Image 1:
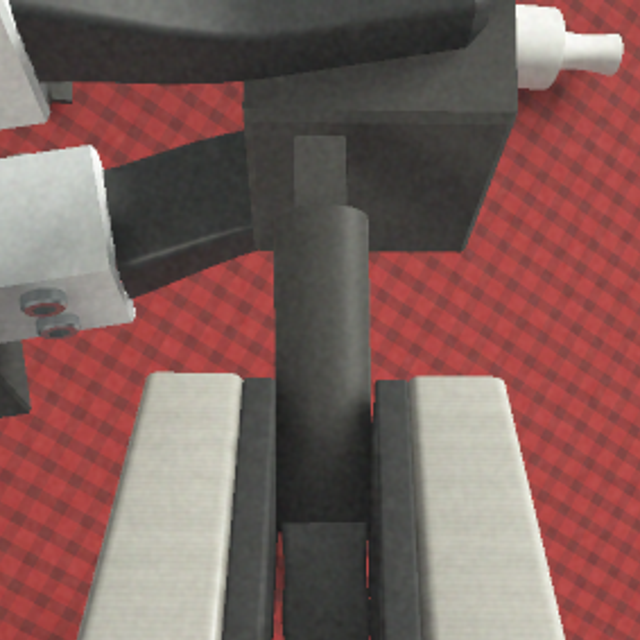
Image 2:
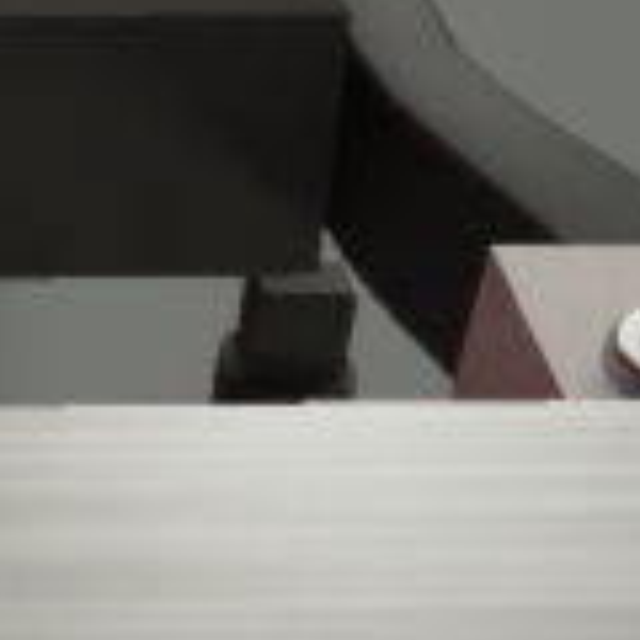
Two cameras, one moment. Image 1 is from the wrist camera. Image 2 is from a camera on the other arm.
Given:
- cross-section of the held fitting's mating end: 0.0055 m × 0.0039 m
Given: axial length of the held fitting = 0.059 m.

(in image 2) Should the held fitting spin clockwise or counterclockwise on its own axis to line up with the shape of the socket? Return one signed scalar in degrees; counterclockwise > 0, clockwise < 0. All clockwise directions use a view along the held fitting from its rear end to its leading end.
-1
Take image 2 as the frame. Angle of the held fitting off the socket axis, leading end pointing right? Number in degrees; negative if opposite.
2
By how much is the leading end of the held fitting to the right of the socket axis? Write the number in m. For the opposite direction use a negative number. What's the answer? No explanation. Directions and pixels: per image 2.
0.0077
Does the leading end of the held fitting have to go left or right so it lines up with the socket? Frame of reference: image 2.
left
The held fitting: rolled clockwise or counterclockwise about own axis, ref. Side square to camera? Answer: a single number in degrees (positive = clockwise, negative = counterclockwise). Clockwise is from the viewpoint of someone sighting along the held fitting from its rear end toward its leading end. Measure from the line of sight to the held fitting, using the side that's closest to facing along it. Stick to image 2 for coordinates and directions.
18
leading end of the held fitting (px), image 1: (319, 150)
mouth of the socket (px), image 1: (321, 157)
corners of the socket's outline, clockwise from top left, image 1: (294, 139), (351, 140), (347, 174), (294, 173)
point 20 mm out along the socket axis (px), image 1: (321, 387)
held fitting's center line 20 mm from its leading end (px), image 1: (323, 403)
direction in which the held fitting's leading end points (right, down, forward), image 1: [-0.01, -1.00, 0.09]
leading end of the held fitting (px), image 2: (302, 276)
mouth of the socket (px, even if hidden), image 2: (168, 225)
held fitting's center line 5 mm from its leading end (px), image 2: (289, 348)
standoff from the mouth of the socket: 0.0033 m
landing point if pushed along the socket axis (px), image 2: (308, 226)
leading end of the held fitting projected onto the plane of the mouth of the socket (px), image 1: (319, 110)
